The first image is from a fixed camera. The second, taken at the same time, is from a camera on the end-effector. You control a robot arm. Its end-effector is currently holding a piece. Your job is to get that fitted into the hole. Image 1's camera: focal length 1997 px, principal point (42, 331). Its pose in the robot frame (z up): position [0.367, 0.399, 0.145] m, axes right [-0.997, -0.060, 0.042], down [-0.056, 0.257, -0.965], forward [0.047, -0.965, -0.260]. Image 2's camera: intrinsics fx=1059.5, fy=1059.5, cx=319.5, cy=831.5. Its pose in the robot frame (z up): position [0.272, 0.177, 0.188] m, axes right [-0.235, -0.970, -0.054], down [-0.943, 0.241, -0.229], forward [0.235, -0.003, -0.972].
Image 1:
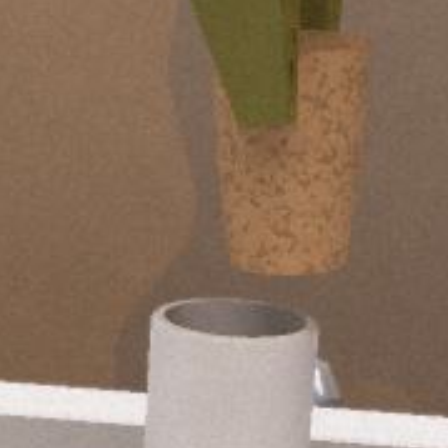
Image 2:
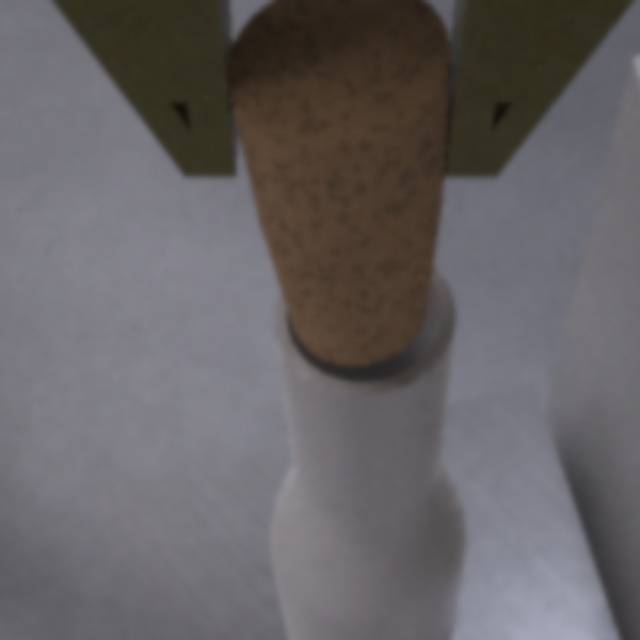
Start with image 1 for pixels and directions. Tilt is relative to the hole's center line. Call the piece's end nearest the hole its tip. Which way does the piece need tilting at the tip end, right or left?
Left
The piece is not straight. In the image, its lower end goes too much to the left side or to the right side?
right
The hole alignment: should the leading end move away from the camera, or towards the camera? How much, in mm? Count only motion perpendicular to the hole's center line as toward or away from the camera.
1.6 mm away
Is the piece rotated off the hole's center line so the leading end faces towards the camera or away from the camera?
Away
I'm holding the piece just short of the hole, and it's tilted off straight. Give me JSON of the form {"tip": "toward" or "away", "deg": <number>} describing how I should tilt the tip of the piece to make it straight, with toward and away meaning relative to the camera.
{"tip": "toward", "deg": 2}
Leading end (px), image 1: (287, 260)
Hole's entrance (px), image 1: (235, 318)
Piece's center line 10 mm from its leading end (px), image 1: (288, 179)
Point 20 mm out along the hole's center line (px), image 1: (246, 159)
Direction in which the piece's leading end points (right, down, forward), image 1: [0.02, 0.96, 0.29]
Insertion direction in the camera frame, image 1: [-0.04, 0.96, 0.26]
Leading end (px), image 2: (358, 308)
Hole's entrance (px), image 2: (364, 314)
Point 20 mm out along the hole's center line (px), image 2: (361, 166)
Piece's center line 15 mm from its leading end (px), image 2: (348, 185)
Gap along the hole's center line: 8.2 mm
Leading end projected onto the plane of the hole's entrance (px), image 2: (360, 360)
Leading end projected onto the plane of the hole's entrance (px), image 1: (282, 324)
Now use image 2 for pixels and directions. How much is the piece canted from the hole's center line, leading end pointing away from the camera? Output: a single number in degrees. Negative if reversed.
-3
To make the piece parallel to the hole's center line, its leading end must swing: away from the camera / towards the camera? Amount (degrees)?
3° away
